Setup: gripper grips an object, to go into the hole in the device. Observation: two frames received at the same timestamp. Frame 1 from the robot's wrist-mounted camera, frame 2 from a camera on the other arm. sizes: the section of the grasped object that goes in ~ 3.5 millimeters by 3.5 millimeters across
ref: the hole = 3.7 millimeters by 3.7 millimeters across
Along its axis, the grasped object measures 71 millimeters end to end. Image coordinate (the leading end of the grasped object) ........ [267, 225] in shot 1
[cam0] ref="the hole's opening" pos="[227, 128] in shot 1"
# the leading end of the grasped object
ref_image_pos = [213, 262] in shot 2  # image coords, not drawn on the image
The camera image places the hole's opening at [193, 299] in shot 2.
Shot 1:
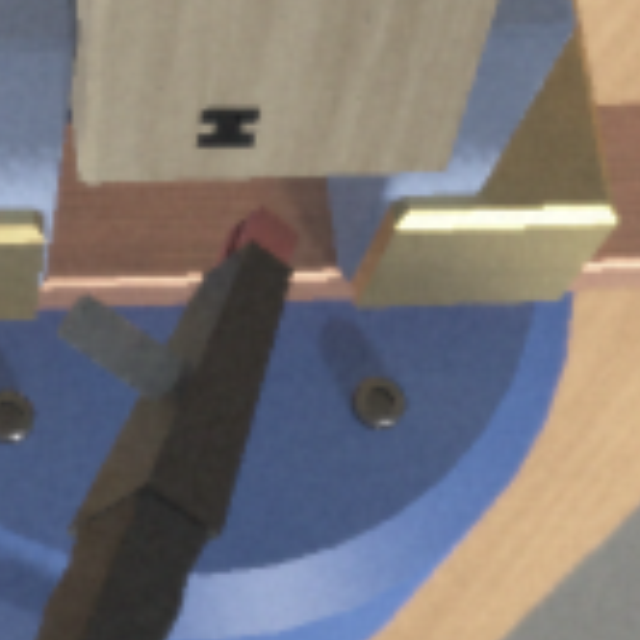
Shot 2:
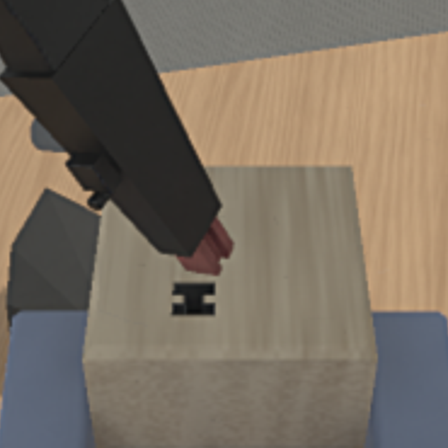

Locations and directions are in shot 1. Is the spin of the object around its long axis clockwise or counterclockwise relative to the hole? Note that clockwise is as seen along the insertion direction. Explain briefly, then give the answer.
Across its tip, its midline runs from [251, 213] to [282, 236]
Matched to the hole, that would run from [247, 219] to [286, 230]
So it's rolled about 29° clockwise
Answer: Clockwise
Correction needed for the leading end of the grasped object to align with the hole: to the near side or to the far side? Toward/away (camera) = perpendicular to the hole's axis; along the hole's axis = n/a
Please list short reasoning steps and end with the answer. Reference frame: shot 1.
Shot 1: tip at [267, 225], hole at [227, 128]
Shot 2: tip at [213, 262], hole at [193, 299]
Let g be the gap along the axis, d the offset away from shot 1's camera, and s the offset to the right in shot 1
s ≈ 1.5 mm
In shot 1 it looks 7.0 mm out along the axis: 0.75 g + 0.66 d = 7.0
In shot 2 it looks 3.1 mm out along the axis: 0.63 g - 0.76 d + 0.14 s = 3.1
Solving: g = 7.3 mm, d = 2.3 mm
Answer: Near side
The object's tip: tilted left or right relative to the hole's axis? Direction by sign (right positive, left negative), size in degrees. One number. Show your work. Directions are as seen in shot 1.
Tip at [267, 225]
30 mm back along its center line: [126, 572]
If it were straight, that would be at [336, 608]
The difference has a component of 200.4 px left
At about 16.78 px/mm, that's 200.4 / 16.78 = 11.9 mm
Its tail end leans asin(11.9 / 30) = 23° that way, so its tip points right
Answer: 23
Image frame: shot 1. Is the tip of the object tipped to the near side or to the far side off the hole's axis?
Far side
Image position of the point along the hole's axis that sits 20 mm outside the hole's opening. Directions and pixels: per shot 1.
[267, 357]
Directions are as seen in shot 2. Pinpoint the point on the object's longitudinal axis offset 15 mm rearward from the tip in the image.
[134, 146]
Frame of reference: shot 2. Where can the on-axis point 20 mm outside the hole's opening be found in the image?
[188, 142]
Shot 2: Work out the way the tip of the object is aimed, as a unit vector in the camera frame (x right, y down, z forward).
[0.41, 0.71, 0.57]
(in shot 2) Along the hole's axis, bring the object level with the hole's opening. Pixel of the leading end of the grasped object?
[214, 315]
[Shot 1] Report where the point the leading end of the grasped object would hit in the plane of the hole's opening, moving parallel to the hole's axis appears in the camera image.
[252, 145]
